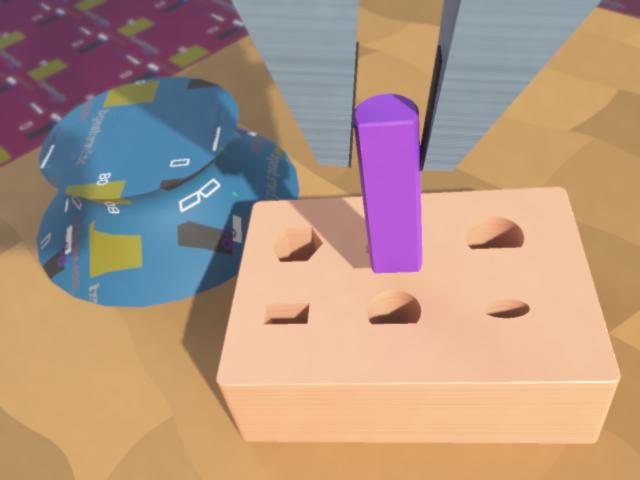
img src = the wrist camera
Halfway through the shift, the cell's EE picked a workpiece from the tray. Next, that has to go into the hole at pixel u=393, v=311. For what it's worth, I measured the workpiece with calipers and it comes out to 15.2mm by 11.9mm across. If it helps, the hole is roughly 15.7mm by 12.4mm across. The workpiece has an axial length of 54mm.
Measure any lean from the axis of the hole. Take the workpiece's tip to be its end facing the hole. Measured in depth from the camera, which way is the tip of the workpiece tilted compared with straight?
Away from the camera
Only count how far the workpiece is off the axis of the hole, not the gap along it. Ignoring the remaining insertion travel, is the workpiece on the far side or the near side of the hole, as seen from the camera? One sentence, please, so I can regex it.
It is on the far side.
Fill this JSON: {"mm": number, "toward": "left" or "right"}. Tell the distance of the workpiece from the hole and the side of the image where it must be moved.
{"mm": 1.7, "toward": "left"}
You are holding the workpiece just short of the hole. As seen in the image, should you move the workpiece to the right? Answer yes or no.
No
